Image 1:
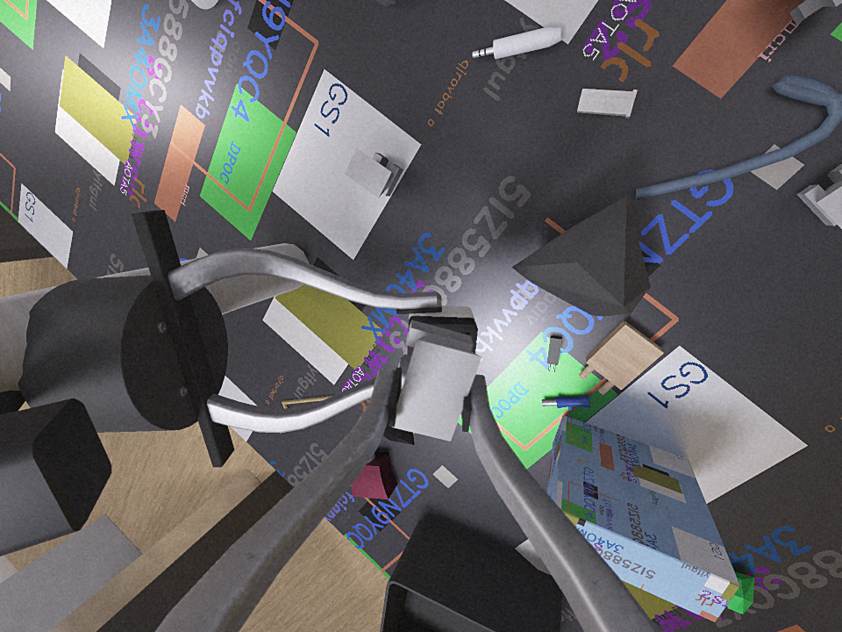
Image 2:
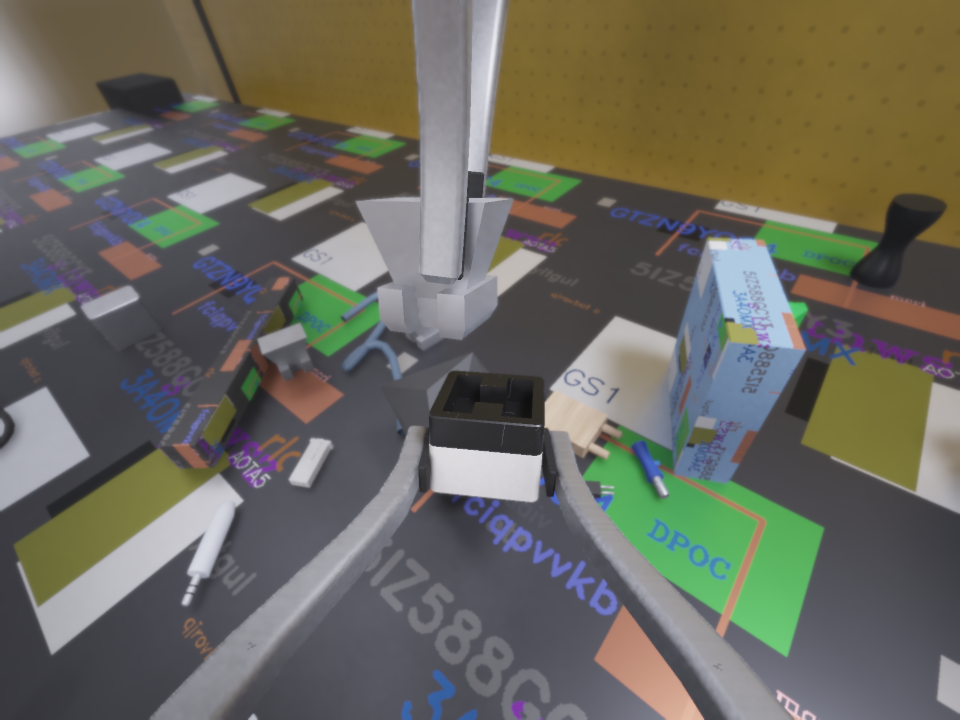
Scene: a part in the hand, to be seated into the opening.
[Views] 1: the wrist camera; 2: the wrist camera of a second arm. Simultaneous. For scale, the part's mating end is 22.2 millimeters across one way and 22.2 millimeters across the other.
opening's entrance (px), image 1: (441, 355)
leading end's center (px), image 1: (432, 351)
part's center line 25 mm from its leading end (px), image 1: (434, 384)
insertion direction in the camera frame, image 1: [0.00, -0.36, 0.93]
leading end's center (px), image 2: (442, 323)
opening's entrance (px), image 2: (491, 394)
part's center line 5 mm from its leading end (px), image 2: (441, 304)
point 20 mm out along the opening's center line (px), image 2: (493, 327)
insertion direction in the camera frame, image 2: [-0.02, 0.92, 0.38]
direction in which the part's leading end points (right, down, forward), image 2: [0.01, 0.92, 0.39]
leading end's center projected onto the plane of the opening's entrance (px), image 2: (443, 399)
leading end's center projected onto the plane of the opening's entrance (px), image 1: (431, 328)

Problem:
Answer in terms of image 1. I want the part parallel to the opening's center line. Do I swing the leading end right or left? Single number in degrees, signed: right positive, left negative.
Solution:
-0.1

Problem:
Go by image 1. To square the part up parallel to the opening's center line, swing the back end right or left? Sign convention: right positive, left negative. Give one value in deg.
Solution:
0.1

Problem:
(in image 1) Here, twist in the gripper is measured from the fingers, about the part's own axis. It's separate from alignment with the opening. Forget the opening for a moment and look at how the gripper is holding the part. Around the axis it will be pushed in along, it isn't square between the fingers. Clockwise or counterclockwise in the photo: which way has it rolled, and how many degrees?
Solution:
clockwise, 13.5 degrees

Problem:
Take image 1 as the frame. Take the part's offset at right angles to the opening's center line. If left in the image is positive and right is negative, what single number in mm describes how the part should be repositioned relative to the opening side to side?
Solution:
-3 mm

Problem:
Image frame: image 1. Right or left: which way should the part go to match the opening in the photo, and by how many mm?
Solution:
Right, 3 mm

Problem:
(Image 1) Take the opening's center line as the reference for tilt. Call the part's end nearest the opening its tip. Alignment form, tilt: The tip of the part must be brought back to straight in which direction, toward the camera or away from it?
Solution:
The tip must be brought back 1.6° toward the camera.

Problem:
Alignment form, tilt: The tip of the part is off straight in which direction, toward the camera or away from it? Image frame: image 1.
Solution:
The tip is off straight by 1.6° away from the camera.

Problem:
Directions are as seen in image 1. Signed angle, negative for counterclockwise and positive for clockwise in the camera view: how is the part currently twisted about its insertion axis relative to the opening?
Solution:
13.7°

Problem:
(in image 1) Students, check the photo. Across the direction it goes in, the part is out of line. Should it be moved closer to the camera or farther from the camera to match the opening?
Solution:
Farther

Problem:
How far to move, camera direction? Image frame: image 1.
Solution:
13 mm away from the camera.
